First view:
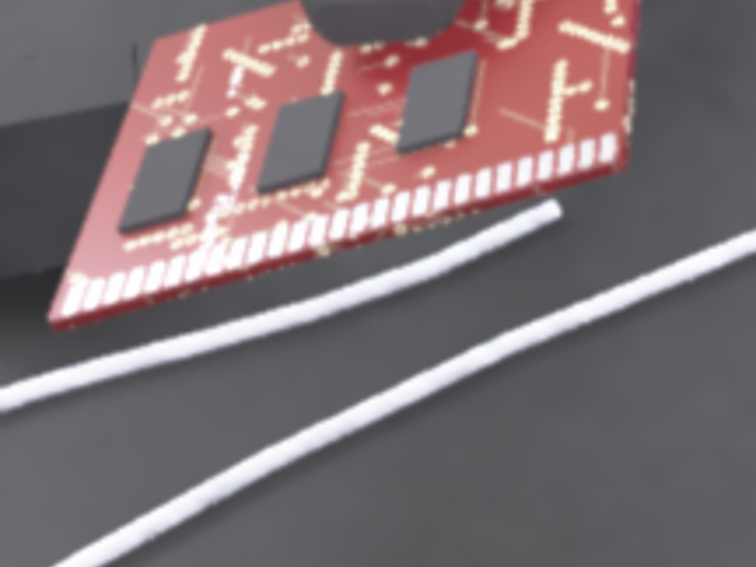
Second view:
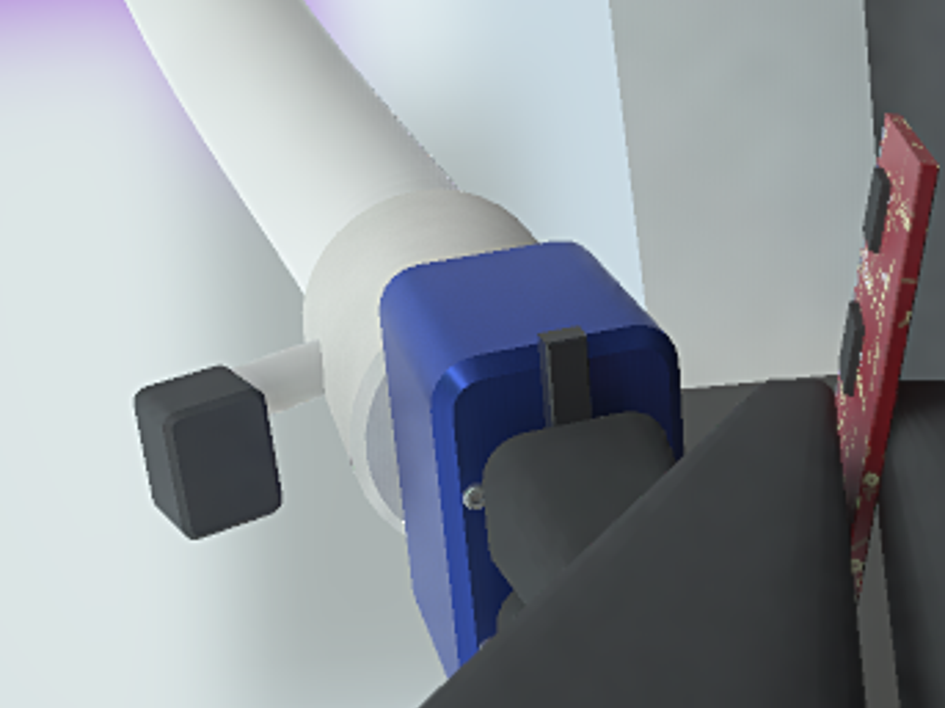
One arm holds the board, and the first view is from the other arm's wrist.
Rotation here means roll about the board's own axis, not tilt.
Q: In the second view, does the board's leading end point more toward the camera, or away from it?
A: away
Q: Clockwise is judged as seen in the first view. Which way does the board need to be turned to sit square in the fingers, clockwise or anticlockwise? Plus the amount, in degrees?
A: 10° clockwise
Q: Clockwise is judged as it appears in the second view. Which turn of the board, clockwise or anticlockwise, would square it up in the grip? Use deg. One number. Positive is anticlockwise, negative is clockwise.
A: 10
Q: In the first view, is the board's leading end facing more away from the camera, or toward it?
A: toward
